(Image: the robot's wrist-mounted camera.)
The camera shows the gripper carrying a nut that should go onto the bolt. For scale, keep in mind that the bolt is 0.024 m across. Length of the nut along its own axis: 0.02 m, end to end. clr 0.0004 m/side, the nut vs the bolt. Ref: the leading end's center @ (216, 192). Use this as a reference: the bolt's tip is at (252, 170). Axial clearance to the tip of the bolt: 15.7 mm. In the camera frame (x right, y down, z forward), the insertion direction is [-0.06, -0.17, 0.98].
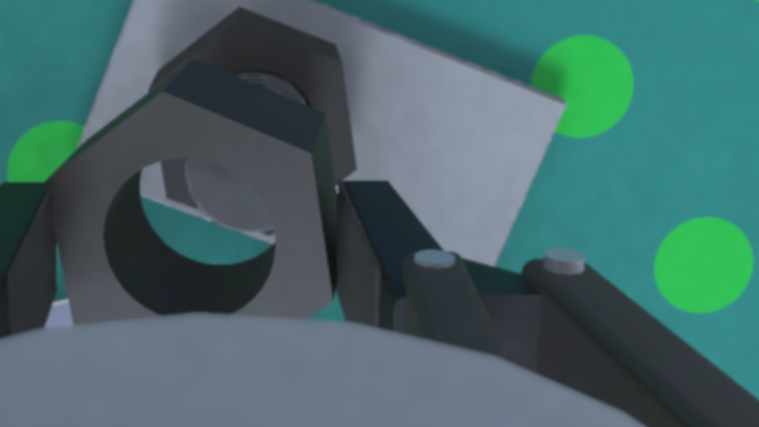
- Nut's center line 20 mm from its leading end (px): (189, 240)
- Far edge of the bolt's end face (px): (246, 230)
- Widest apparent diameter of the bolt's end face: 125 px
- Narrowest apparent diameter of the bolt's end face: 120 px
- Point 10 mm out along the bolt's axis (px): (251, 187)
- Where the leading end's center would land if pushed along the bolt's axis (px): (220, 164)
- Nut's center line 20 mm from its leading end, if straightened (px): (210, 234)

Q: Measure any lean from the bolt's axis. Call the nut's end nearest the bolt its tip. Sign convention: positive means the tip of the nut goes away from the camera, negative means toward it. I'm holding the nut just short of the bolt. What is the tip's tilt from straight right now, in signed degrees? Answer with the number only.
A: -3.5

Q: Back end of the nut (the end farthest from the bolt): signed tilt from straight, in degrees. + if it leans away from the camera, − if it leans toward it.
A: 3.5°

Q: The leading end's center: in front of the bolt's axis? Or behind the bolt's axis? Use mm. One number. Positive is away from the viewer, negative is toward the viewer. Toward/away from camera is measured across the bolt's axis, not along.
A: -0.6

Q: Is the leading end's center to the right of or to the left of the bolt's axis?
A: Left

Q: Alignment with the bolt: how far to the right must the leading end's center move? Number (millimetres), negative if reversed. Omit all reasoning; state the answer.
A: 5.6

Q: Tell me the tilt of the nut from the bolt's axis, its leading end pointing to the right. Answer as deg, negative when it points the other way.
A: 8.2
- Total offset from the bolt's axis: 5.6 mm
